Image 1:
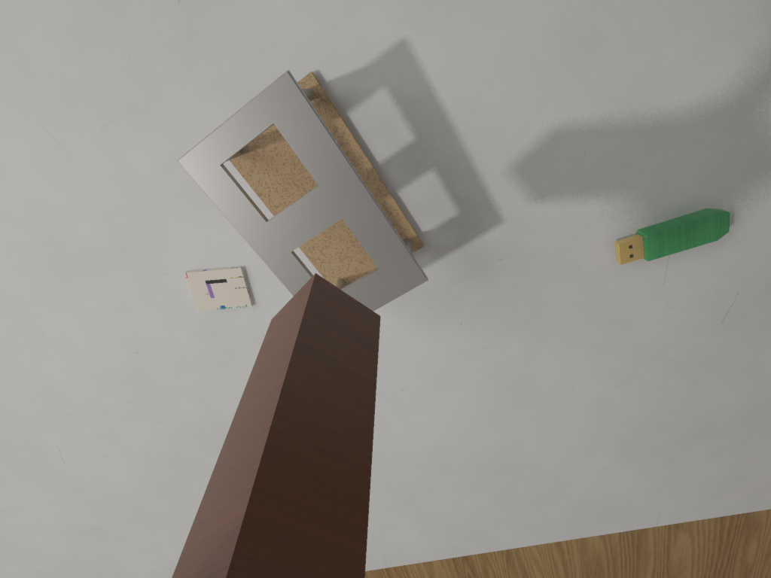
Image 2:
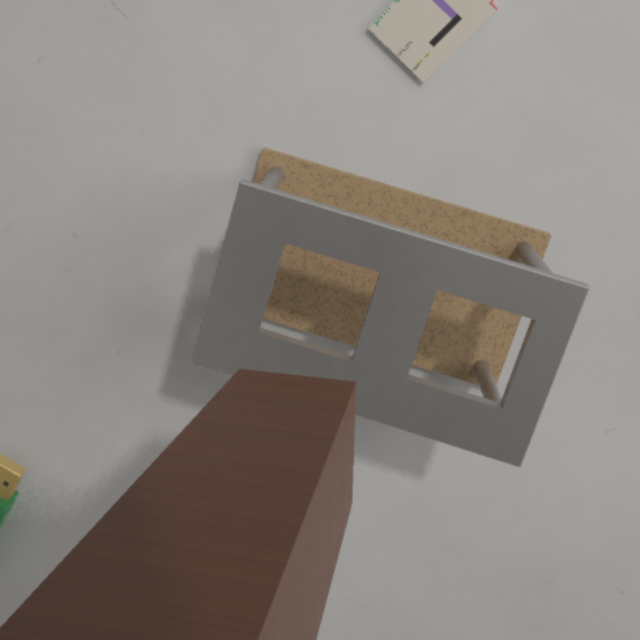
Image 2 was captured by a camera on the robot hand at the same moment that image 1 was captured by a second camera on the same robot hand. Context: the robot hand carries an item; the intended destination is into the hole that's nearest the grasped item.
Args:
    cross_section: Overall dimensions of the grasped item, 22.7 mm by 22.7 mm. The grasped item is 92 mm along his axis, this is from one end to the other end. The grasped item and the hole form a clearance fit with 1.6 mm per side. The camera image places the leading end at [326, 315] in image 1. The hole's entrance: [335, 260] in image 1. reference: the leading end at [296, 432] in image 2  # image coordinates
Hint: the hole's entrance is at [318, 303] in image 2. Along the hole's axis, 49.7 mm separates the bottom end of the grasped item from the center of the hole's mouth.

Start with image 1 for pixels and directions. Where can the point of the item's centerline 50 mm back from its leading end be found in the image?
[286, 489]
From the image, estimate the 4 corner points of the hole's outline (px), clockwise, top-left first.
[290, 252], [342, 218], [378, 269], [329, 299]
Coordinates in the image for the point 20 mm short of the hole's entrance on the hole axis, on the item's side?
[328, 281]
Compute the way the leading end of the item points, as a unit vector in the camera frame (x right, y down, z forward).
[0.03, -0.62, 0.79]
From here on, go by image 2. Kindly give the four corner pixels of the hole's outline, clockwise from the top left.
[284, 243], [380, 272], [352, 361], [258, 332]
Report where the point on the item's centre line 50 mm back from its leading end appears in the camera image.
[203, 609]
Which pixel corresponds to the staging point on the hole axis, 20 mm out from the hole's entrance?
[312, 337]
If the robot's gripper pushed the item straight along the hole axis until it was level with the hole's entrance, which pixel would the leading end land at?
[316, 321]
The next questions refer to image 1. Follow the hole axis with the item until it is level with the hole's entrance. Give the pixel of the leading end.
[344, 252]
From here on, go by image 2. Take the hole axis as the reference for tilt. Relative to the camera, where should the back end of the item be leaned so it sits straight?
Away from the camera
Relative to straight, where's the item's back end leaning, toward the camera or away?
It's leaning toward the camera.
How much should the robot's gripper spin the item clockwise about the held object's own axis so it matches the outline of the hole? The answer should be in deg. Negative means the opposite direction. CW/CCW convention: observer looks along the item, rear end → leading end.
15
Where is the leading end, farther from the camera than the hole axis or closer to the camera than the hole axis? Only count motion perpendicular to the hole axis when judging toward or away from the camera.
Farther
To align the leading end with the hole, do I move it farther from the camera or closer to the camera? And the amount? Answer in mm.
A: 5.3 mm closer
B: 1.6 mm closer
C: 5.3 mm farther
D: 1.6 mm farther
A
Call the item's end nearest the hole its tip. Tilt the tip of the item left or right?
Left
